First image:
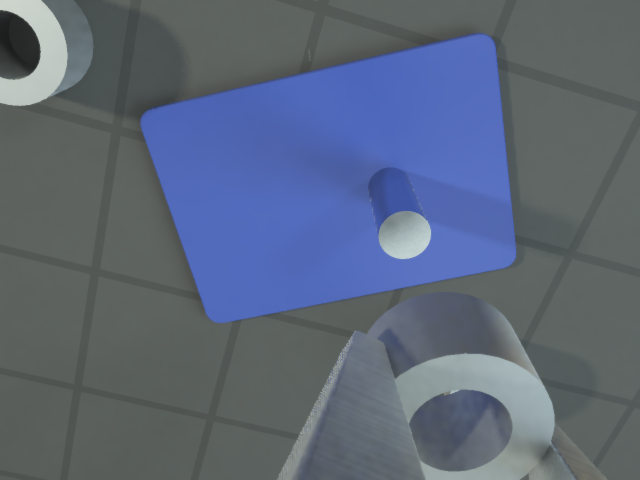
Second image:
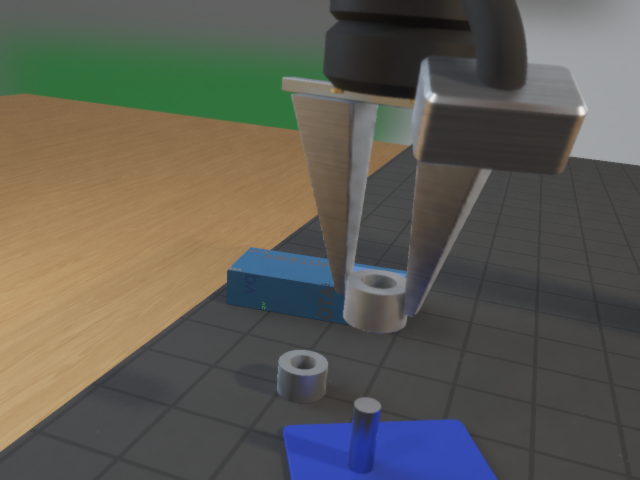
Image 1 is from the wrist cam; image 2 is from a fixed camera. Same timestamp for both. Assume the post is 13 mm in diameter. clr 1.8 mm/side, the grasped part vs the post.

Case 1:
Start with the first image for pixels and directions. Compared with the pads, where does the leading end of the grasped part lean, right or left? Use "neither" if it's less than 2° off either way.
neither

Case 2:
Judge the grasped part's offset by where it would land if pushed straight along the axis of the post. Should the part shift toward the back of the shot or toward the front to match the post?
Toward the front

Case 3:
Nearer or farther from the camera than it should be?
farther

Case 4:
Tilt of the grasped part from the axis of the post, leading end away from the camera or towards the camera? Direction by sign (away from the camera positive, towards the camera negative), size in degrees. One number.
0
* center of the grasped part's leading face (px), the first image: [438, 360]
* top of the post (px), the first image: [404, 235]
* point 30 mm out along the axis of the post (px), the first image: [423, 295]
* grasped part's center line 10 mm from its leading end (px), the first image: [448, 395]
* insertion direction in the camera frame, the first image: [0.00, -0.41, 0.91]
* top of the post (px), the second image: [367, 404]
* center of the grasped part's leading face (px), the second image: [374, 318]
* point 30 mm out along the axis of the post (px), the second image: [374, 350]
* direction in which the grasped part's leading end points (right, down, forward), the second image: [-0.08, 0.94, 0.34]
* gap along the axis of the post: 43 mm
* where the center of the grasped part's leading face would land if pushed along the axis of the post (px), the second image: [365, 397]
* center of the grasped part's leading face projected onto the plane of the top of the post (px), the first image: [407, 259]

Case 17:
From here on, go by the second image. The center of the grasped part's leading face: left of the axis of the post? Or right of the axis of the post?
left

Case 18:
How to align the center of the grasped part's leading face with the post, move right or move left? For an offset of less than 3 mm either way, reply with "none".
none
